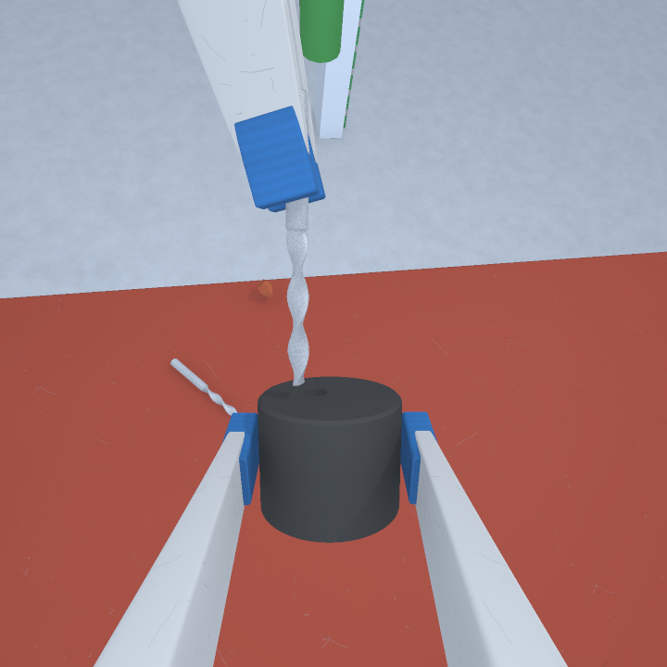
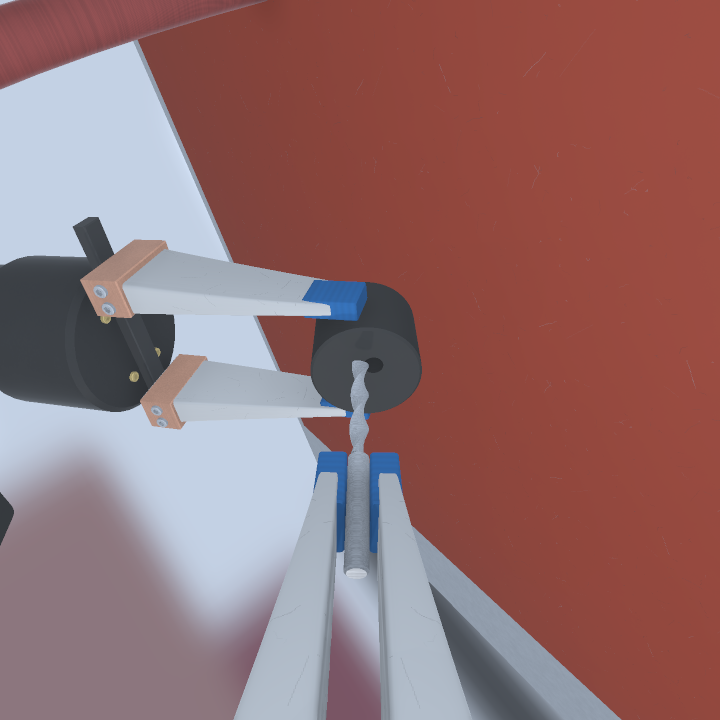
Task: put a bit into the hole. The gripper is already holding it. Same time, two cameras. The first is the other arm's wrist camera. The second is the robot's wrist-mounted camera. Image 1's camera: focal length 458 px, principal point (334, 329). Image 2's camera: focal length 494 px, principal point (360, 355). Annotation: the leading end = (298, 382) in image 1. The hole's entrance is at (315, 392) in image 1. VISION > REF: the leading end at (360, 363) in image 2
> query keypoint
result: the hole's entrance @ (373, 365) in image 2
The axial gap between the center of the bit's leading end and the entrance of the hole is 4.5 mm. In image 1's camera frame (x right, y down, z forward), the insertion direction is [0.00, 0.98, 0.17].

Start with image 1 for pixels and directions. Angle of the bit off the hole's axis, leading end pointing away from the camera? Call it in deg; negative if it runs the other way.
+1.2

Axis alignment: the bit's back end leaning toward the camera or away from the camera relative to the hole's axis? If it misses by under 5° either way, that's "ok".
ok

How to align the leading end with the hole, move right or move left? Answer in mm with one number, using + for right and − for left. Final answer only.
+5

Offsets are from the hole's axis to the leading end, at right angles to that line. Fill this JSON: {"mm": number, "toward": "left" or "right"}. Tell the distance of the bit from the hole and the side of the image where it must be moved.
{"mm": 5, "toward": "right"}

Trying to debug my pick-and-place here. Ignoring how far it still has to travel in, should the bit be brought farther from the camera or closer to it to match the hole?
Farther

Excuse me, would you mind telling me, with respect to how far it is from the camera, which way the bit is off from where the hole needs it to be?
Too near the camera
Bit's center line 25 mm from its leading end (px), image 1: (298, 301)
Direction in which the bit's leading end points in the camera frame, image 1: [-0.01, 0.98, 0.19]
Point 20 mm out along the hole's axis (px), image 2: (375, 400)
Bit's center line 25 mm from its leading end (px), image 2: (359, 409)
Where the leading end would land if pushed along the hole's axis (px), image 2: (360, 356)
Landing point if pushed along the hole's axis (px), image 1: (298, 397)
